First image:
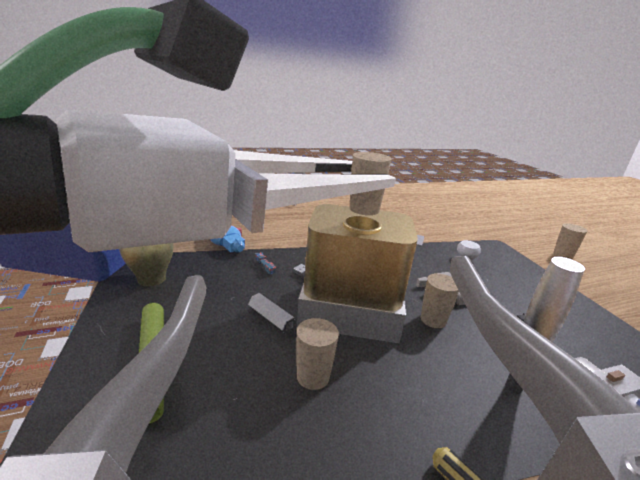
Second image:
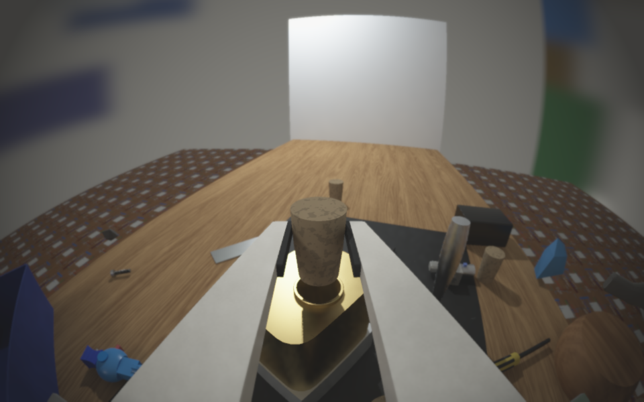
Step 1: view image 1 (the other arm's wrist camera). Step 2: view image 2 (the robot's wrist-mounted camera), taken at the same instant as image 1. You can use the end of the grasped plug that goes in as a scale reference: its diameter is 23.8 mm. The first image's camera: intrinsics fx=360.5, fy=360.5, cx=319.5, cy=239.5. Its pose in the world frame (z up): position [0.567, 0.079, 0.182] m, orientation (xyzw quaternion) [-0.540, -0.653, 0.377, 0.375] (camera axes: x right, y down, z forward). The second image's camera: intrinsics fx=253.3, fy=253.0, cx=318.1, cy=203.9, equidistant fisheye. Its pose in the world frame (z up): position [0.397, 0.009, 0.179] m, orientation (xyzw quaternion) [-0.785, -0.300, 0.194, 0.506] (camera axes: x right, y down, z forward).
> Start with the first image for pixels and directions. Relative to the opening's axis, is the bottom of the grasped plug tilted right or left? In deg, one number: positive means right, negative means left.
0
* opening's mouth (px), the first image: (362, 222)
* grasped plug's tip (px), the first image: (364, 209)
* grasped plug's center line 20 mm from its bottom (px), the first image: (368, 182)
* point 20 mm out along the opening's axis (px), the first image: (366, 195)
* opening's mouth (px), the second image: (318, 286)
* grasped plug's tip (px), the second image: (318, 272)
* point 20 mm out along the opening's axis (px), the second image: (318, 257)
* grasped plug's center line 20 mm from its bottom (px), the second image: (318, 240)
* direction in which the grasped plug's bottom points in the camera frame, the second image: [0.00, 0.91, 0.41]
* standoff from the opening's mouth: 9.9 mm
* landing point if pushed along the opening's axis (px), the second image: (318, 286)
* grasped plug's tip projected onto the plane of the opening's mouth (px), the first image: (362, 222)
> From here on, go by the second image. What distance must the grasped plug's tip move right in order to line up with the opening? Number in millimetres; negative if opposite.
0.0
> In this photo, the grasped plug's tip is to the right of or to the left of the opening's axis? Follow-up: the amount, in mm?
0.0 mm
